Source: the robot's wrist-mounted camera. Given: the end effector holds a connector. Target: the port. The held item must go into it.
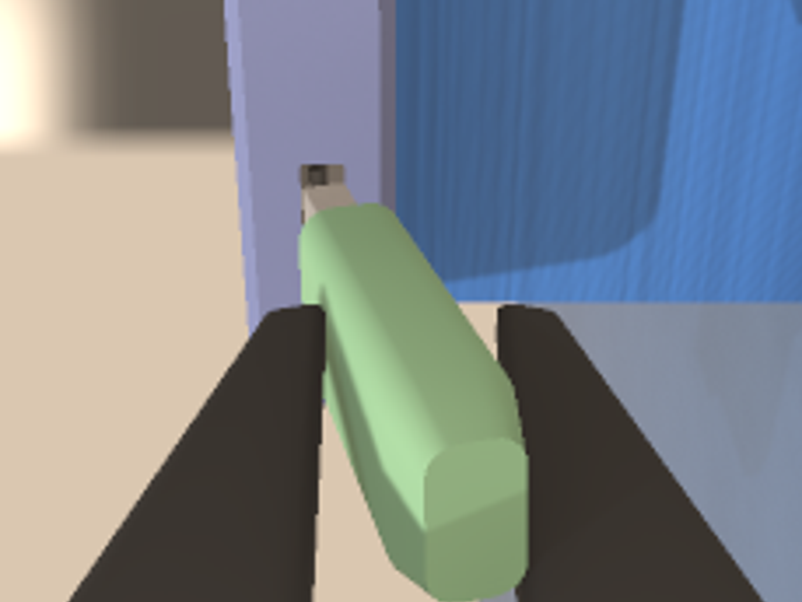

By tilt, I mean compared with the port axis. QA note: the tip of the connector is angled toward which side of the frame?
Left

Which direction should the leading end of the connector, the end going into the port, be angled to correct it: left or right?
right

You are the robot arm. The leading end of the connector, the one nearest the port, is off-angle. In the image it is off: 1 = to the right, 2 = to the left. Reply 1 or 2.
2

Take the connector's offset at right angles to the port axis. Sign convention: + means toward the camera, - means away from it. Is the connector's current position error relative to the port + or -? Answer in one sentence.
The error is +.

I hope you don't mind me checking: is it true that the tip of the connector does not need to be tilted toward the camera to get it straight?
No

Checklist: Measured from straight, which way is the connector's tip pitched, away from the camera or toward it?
The tip is pitched 15° away from the camera.
